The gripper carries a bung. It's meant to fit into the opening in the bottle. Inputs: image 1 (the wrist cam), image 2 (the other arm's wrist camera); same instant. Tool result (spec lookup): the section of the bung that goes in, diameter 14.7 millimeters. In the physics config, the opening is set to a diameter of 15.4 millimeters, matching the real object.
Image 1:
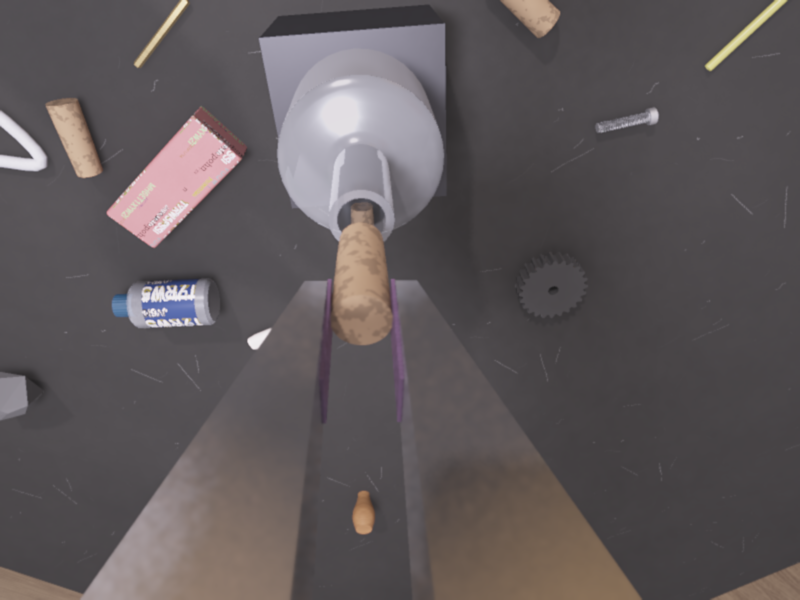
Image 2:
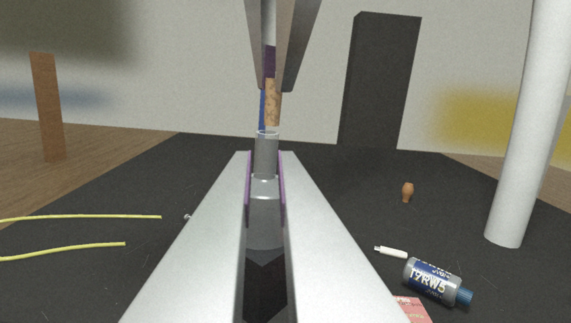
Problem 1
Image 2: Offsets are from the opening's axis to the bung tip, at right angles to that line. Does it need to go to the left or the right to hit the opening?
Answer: left
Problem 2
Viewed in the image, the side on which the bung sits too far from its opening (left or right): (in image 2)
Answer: Right
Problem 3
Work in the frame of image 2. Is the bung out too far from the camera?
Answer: Yes
